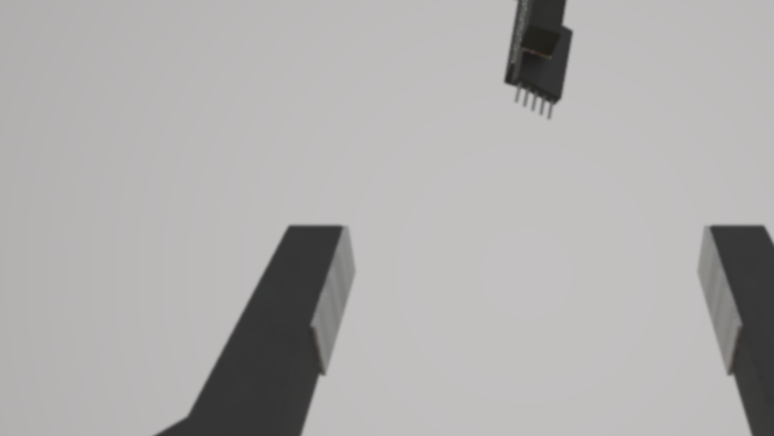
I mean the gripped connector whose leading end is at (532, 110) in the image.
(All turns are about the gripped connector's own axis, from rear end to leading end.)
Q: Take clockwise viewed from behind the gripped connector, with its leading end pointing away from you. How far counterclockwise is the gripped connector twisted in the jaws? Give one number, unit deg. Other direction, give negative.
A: +14
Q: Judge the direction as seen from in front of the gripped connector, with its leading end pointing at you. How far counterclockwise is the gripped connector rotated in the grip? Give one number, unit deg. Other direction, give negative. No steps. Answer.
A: -14
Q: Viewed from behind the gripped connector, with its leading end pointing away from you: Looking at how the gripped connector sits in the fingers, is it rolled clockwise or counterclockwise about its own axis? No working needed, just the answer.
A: Counterclockwise
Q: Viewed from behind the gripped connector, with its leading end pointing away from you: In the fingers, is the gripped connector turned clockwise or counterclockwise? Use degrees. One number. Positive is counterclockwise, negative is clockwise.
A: +14
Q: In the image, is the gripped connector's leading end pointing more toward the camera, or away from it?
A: Toward
